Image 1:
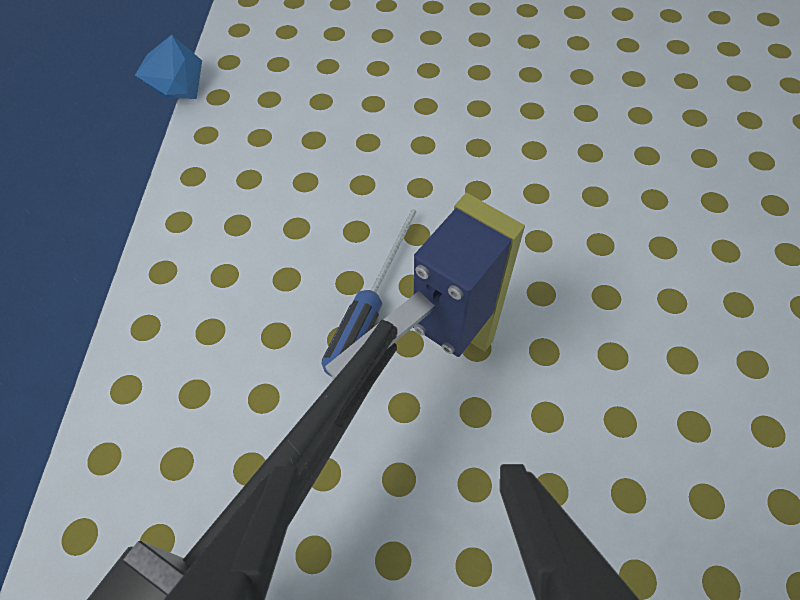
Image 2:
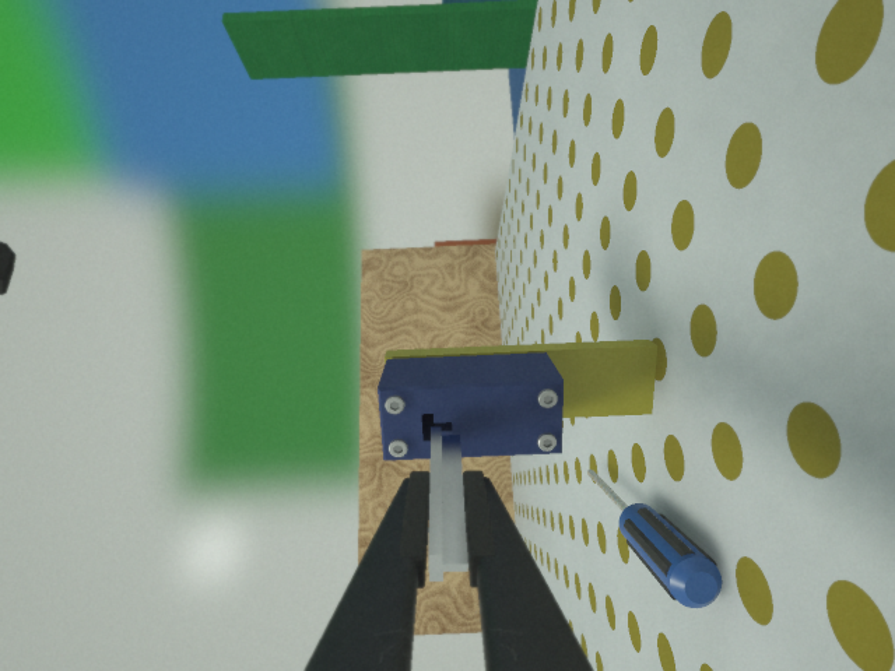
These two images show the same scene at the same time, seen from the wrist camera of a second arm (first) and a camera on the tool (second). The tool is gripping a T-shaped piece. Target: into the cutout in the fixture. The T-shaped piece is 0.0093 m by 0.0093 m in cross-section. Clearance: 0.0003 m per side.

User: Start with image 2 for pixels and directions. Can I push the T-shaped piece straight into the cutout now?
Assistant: No. Tilt the T-shaped piece's back end 10° toward the camera, pivoting on its tip. Move the T-shaped piece 3 mm left and 2 mm toward the camera. Then slide it straight in.
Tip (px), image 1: [426, 303]
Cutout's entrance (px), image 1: [436, 296]
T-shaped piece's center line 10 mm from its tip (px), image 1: [408, 318]
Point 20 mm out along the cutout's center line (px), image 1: [406, 331]
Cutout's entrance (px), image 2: [437, 427]
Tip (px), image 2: [445, 438]
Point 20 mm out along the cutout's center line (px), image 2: [436, 458]
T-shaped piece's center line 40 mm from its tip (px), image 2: [447, 538]
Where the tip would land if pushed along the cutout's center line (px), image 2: [445, 432]
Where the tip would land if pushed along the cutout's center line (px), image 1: [431, 297]

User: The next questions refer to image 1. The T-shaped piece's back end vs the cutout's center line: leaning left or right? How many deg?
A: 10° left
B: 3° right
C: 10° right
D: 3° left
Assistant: A

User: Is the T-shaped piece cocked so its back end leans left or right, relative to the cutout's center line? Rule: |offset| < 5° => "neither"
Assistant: Left
